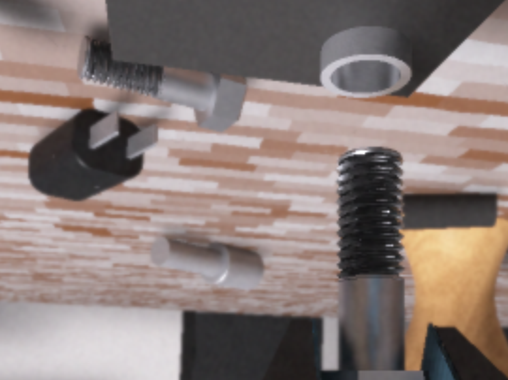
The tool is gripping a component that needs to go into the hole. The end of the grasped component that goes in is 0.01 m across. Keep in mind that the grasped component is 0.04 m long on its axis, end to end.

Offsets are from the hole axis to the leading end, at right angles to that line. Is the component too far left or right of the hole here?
right

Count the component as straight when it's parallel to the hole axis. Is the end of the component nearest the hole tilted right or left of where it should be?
left

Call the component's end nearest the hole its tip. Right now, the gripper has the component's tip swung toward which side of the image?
Left

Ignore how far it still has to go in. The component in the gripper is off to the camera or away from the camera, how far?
To the camera, 4 mm.

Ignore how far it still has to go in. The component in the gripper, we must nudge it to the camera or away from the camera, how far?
Away from the camera, 4 mm.

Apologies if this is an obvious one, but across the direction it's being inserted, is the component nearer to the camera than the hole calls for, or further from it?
nearer
